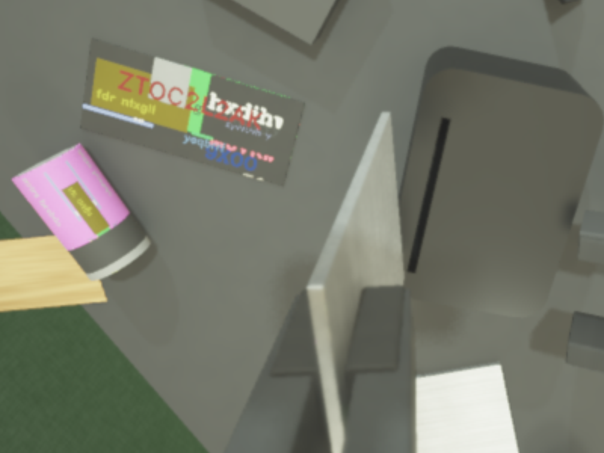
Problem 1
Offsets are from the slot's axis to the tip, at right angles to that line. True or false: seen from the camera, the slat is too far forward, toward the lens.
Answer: True

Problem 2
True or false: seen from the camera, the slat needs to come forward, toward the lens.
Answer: False

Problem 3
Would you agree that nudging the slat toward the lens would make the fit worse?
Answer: Yes

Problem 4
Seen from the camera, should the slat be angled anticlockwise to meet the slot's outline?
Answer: No

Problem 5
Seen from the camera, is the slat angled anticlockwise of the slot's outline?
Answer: Yes

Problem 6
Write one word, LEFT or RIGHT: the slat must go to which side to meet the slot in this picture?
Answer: RIGHT

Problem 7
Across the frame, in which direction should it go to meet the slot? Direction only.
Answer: right

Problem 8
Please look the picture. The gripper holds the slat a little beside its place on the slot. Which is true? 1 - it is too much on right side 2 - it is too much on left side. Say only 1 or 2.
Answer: 2

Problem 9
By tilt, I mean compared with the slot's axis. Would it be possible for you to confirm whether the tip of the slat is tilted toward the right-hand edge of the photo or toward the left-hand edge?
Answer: It is tilted toward the right-hand edge.

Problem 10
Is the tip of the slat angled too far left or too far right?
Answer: Too far right

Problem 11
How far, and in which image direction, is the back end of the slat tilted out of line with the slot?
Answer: 2° to the left
